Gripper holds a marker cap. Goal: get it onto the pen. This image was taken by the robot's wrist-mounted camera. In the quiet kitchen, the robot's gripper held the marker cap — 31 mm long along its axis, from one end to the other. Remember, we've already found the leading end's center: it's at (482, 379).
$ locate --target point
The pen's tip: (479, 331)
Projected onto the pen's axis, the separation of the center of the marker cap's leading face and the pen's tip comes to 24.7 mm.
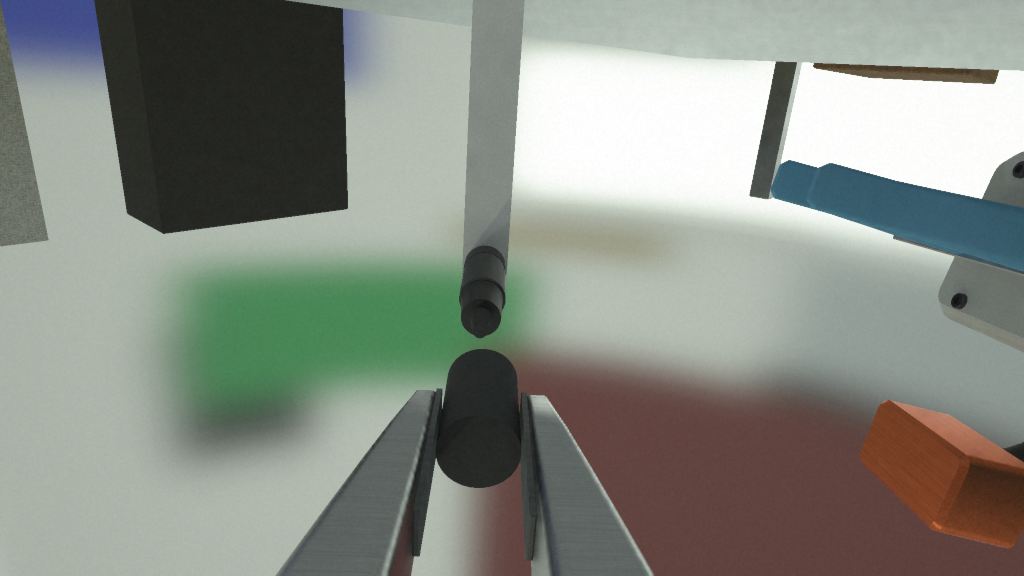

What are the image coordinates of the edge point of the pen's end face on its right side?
(487, 332)

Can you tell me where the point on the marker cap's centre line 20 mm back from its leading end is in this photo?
(480, 423)

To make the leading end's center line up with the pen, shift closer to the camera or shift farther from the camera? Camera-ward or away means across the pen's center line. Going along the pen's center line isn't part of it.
closer

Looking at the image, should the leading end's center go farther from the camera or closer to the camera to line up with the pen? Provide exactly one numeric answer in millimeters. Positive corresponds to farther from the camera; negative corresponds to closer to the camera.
-2.4

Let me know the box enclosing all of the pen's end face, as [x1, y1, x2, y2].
[472, 325, 487, 338]

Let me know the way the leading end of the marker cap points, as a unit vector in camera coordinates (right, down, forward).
[-0.02, -0.34, 0.94]

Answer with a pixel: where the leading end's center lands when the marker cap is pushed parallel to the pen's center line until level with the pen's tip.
(484, 339)

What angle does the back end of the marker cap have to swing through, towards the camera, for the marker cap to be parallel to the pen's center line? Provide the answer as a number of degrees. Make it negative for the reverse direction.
0

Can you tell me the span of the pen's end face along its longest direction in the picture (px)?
14

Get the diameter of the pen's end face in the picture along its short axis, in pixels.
13
